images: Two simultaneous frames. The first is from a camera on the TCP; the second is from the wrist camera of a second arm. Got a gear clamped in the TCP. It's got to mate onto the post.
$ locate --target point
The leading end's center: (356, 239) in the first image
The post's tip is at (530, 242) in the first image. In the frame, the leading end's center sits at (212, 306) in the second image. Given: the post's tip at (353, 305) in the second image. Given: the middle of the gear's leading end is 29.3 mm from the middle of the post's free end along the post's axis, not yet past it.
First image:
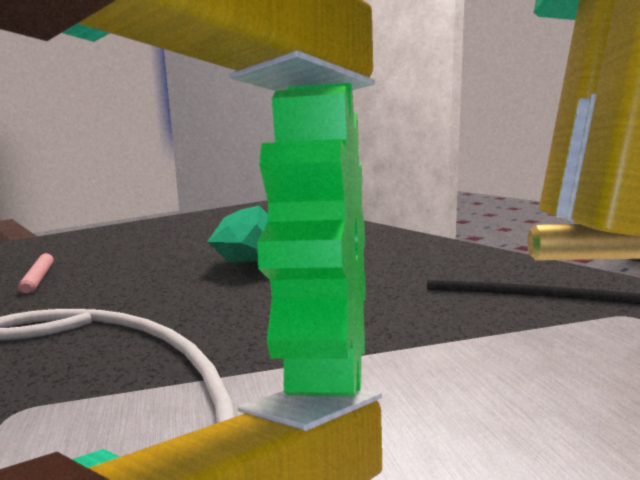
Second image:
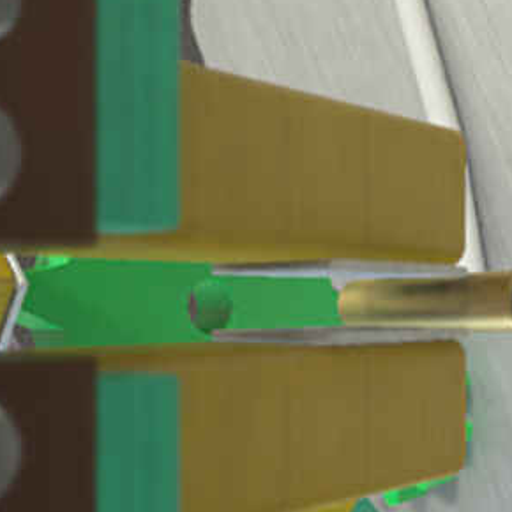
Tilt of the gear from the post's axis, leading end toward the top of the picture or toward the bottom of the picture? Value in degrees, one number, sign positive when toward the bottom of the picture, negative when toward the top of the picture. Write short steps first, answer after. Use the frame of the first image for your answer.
Leading end at (356, 239)
10 mm back along its center line: (300, 240)
If it were straight, that would be at (300, 240)
The difference has a component of 0.2 px toward the bottom of the picture
At about 5.61 px/mm, that's 0.2 / 5.61 = 0.0 mm
Its tail end leans asin(0.0 / 10) = 0° that way
Final answer: 0
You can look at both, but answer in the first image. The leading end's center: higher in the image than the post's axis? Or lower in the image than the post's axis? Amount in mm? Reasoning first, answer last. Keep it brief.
Leading end at (356, 239), post at (530, 242)
Gap along the axis ≈ 29.3 mm
Pushed straight on, it lands at (529, 235)
Its miss has a component of 7.6 px toward the top of the picture
Scale that way ≈ 5.94 px/mm
Offset = 7.6 / 5.94 = 1.3 mm
Final answer: higher, 1.3 mm
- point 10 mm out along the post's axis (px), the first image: (469, 244)
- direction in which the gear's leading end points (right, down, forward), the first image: [0.99, -0.03, -0.13]
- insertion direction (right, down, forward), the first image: [0.99, -0.02, -0.13]
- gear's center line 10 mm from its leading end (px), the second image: (177, 307)
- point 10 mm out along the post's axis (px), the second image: (302, 307)
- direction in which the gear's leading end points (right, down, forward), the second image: [0.66, -0.02, -0.75]
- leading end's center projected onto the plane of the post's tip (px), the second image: (345, 301)
